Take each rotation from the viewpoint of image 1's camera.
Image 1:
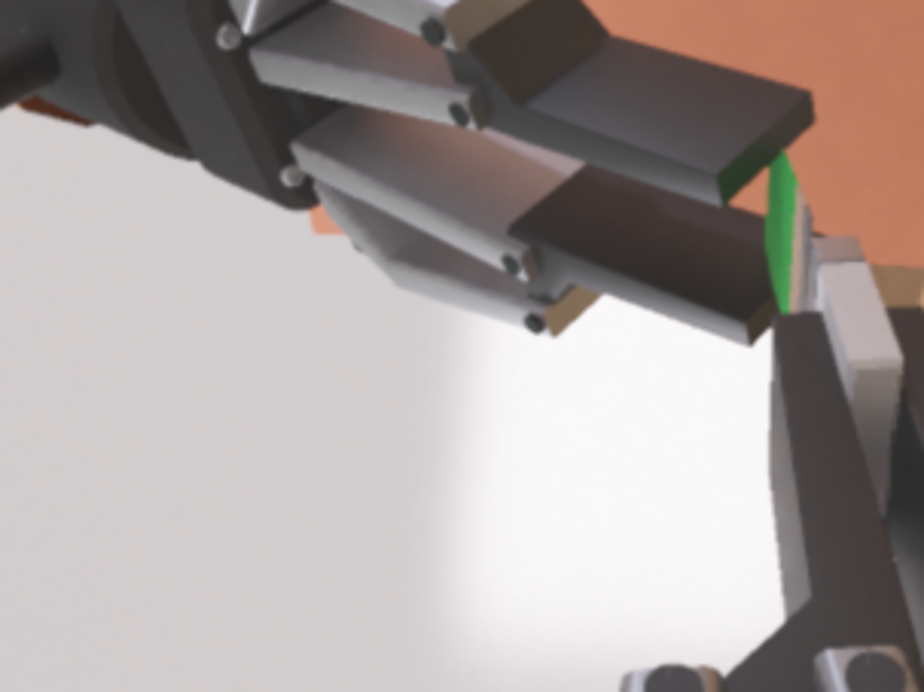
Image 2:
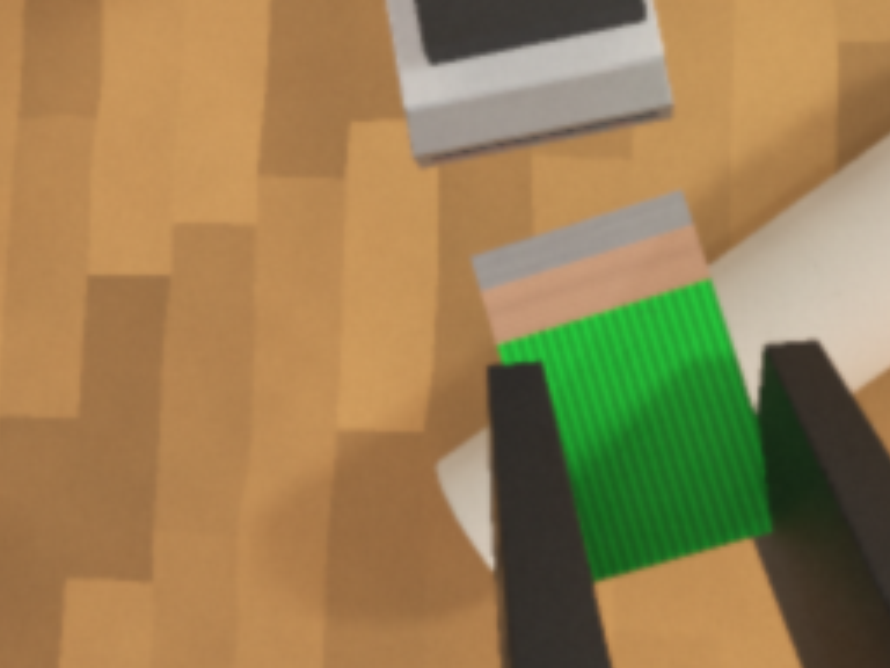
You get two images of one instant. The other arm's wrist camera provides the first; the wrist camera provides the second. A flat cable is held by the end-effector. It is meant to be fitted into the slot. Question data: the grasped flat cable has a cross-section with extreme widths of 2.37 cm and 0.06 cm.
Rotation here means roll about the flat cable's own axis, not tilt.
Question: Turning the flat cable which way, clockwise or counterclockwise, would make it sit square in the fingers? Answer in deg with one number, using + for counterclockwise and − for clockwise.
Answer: +12
